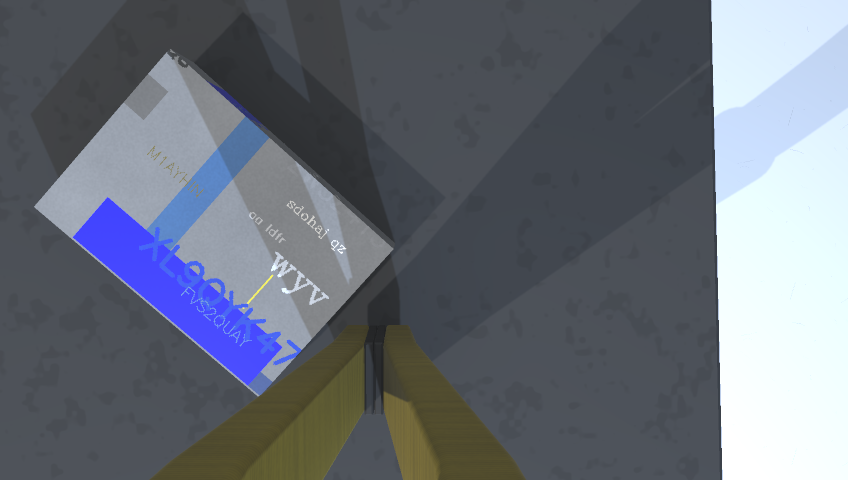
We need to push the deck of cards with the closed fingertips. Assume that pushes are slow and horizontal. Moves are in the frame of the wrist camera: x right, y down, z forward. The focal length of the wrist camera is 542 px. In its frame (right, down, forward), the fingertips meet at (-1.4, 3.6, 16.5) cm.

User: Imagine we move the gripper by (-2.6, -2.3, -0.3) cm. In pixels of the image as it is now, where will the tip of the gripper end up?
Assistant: (291, 284)

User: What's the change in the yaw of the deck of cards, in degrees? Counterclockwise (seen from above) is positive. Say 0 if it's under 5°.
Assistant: 0

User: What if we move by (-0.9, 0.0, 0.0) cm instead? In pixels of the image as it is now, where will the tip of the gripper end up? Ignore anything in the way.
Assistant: (348, 357)

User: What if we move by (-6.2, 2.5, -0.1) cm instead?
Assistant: (171, 440)

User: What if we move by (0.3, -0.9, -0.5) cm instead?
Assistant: (385, 331)
